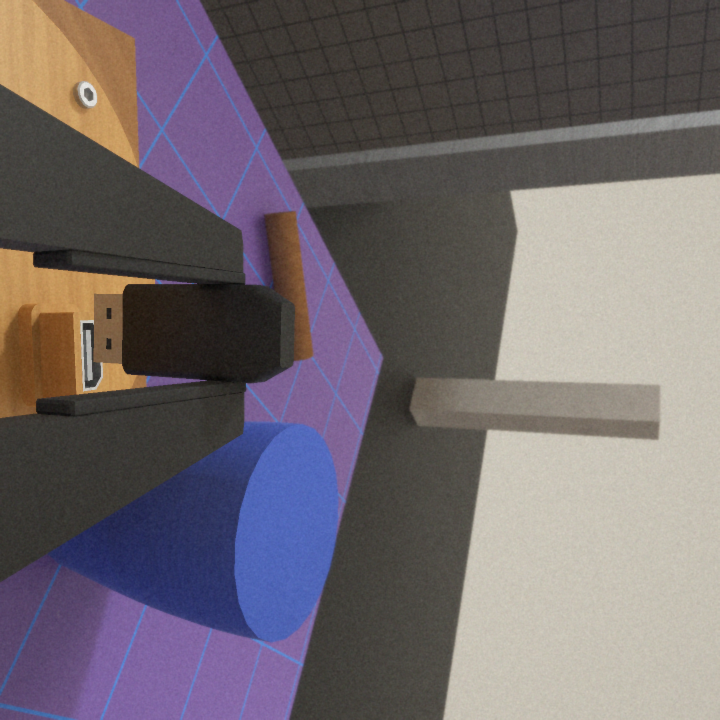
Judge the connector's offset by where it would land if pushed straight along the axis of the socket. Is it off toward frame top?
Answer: Yes
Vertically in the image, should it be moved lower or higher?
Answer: Lower
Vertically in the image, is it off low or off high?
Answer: High
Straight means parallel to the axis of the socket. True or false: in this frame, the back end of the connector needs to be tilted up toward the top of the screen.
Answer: True
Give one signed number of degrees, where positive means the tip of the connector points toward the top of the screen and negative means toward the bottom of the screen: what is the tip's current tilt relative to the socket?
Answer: 2
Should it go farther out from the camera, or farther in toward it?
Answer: Farther out from the camera, 5.8 mm.
